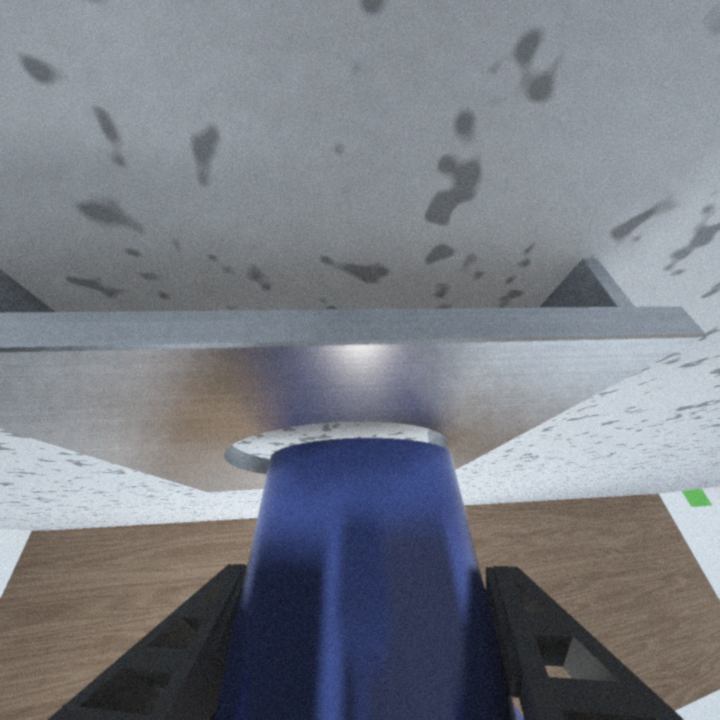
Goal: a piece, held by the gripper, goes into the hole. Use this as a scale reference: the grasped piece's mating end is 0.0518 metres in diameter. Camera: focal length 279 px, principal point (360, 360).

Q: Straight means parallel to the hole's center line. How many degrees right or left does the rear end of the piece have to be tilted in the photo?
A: 3° right.
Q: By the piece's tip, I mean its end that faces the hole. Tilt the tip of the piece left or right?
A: Left
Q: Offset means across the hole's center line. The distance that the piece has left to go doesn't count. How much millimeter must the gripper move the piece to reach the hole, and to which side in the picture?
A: 6.2 mm to the left
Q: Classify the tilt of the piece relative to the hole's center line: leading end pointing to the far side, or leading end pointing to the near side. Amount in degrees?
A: Near side, 1 degree
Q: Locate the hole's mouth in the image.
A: (339, 457)
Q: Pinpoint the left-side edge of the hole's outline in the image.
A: (231, 465)
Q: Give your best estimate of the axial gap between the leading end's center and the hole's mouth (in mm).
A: 1.6 mm
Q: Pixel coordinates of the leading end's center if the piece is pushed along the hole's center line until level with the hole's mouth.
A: (360, 455)
